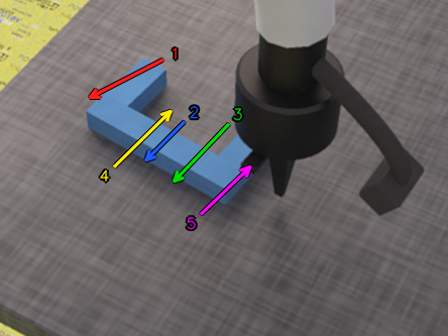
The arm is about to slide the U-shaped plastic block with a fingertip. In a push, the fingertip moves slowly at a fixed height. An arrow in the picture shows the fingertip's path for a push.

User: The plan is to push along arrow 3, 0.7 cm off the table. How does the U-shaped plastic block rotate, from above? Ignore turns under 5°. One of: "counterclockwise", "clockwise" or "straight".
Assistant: clockwise
